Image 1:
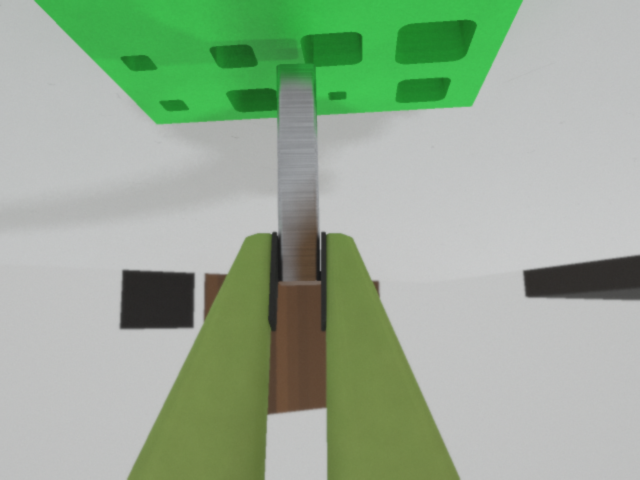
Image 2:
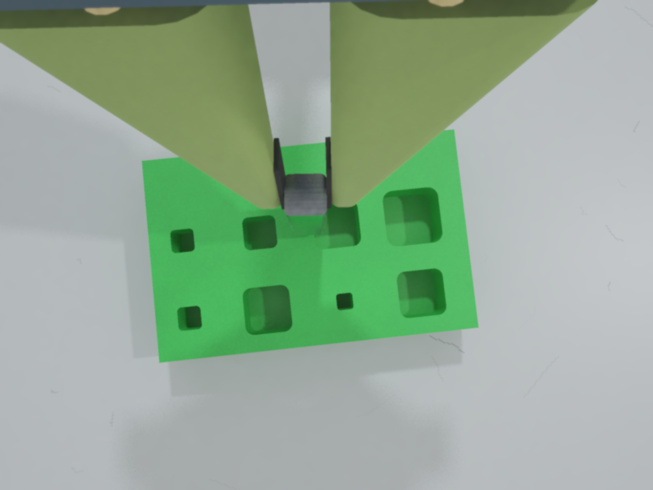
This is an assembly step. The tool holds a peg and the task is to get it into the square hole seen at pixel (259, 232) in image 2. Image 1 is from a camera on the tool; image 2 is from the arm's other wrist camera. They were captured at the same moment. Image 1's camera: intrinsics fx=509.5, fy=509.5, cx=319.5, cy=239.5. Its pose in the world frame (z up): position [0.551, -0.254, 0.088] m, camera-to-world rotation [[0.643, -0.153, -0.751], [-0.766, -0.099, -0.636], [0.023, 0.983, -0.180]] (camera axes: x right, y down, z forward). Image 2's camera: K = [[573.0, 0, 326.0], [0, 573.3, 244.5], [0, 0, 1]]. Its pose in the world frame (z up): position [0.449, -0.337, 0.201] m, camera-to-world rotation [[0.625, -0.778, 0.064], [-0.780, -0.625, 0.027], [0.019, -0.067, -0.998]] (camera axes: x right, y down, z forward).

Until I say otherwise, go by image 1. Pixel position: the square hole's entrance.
[234, 57]
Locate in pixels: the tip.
[296, 73]
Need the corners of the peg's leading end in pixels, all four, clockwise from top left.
[276, 64], [315, 63], [316, 82], [279, 83]
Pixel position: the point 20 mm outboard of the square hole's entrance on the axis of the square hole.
[233, 133]
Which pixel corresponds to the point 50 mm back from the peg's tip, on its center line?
[300, 282]
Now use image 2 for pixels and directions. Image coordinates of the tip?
[308, 219]
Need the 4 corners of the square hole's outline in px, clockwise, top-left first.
[241, 217], [274, 214], [278, 247], [244, 250]
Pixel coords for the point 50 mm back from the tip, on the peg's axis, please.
[305, 194]
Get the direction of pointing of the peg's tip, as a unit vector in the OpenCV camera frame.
[-0.02, 0.07, 1.00]
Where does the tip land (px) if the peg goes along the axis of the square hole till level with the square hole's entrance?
[308, 222]
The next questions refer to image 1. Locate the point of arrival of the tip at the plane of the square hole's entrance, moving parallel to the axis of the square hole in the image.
[296, 49]
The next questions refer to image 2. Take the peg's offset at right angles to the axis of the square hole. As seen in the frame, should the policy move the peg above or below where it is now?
Below
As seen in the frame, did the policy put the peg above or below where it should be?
Above
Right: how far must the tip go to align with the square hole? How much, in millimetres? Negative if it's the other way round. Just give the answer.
-15.4
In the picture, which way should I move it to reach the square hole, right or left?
left
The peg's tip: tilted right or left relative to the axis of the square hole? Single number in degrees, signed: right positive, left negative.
0
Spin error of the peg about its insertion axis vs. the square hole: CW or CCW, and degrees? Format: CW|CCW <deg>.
CW 5
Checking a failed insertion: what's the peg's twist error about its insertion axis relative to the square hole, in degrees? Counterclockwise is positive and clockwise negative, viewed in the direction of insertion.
-5°
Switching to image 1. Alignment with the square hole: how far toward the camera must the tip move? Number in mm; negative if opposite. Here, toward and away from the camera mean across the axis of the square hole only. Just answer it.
-4.6
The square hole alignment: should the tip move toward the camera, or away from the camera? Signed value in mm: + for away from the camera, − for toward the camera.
+4.6
